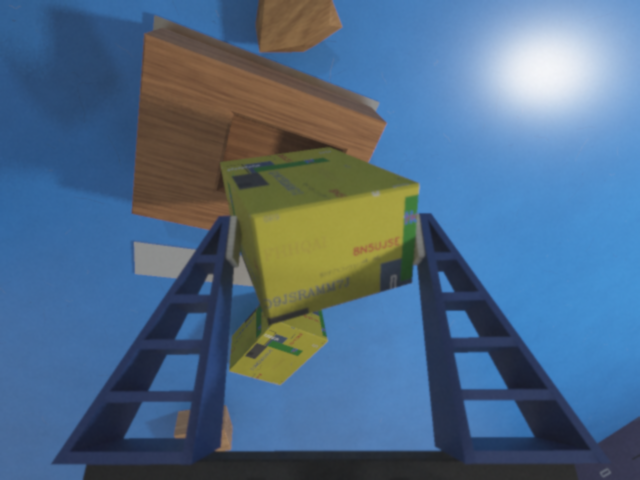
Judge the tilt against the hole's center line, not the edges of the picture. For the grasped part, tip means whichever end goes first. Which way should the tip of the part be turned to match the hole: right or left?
Right

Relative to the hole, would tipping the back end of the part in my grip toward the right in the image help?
No

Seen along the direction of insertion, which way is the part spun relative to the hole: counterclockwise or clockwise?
It's spun counterclockwise.

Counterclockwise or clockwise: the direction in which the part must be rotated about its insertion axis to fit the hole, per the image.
clockwise

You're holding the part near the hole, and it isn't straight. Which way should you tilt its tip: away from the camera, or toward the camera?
toward

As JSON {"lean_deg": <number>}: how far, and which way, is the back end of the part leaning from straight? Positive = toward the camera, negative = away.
{"lean_deg": 11}
